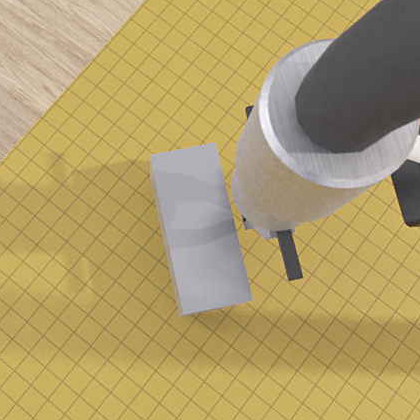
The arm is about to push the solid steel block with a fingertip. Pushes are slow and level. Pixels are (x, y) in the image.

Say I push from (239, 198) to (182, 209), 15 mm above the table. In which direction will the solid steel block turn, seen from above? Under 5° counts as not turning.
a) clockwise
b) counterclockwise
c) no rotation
b
